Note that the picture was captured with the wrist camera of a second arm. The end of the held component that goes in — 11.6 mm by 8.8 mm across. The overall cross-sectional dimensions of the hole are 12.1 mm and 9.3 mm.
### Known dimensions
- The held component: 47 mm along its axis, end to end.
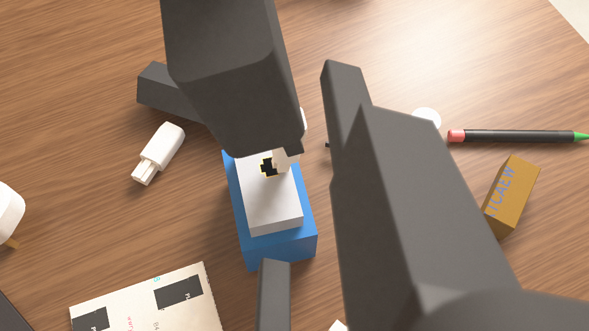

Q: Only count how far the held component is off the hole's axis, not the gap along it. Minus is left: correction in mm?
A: -7 mm
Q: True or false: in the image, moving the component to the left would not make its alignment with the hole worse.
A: True
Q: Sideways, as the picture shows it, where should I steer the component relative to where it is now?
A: Further left
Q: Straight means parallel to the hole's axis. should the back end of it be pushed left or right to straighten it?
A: left
